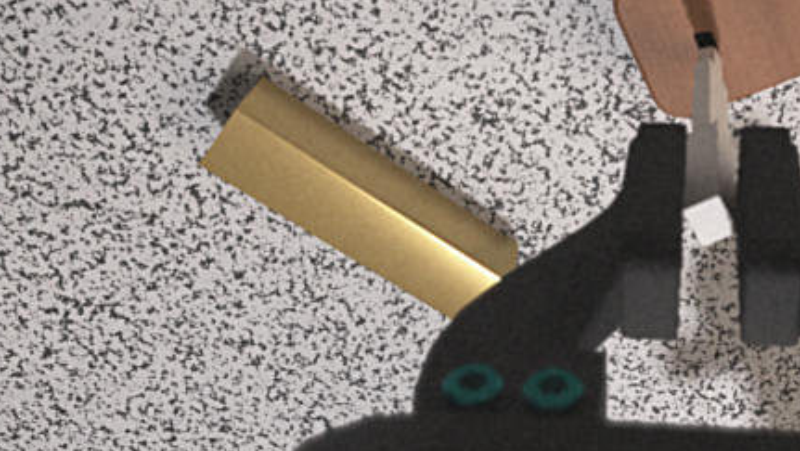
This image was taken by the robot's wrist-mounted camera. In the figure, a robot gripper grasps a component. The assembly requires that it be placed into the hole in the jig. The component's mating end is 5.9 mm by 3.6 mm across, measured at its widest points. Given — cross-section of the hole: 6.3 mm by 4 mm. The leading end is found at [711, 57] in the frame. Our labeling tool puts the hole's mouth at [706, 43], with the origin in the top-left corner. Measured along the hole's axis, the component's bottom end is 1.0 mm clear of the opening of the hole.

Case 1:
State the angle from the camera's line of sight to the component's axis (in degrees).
21°
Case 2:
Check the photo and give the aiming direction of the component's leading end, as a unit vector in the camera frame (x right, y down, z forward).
[0.08, -0.47, 0.88]
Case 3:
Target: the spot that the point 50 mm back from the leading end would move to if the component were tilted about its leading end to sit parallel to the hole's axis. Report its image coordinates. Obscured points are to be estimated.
[736, 160]
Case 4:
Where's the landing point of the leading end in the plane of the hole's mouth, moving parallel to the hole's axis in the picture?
[710, 55]
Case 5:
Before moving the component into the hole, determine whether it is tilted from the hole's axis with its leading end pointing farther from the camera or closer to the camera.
farther
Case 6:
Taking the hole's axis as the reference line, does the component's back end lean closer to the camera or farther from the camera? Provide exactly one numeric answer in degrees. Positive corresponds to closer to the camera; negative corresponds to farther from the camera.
+2
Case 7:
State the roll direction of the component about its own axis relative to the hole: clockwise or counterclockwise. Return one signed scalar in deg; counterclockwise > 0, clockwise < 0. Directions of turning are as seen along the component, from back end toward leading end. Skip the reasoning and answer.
+6
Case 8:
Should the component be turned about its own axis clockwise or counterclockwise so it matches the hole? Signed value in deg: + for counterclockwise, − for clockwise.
-6
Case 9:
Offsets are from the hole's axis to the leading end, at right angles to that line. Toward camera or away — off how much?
3.0 mm away from the camera.
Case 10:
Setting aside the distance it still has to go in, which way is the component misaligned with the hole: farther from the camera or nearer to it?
Farther
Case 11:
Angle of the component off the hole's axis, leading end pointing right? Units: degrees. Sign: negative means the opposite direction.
+5
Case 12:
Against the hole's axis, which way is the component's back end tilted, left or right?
left
